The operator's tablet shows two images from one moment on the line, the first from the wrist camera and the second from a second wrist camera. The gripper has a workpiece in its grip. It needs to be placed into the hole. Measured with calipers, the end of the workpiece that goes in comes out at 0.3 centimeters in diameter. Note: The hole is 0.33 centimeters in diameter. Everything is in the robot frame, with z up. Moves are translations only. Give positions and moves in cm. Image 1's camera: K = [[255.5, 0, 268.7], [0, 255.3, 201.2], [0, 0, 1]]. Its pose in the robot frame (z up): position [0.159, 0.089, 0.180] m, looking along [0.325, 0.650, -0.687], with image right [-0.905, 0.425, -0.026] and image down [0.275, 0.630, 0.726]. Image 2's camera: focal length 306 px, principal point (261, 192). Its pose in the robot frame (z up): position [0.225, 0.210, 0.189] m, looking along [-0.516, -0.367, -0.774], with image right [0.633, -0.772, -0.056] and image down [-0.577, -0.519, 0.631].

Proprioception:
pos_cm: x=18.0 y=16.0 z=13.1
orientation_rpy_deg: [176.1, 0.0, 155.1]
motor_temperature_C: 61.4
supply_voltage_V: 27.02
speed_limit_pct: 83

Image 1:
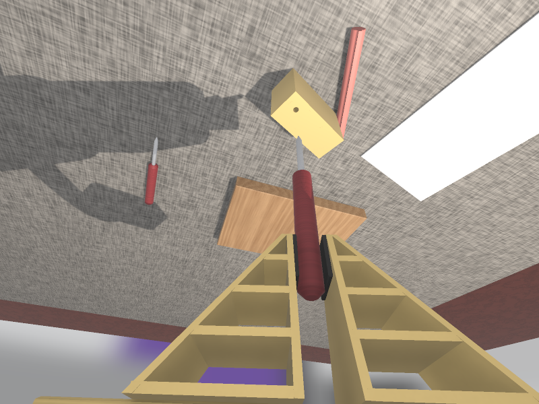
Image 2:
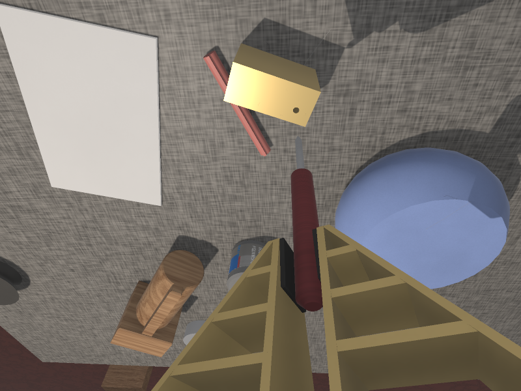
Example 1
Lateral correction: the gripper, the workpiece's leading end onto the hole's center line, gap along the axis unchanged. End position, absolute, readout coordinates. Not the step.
x=18.0 y=16.0 z=13.1

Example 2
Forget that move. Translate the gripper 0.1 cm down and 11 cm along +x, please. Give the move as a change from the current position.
x=11.0 y=0.0 z=-0.1
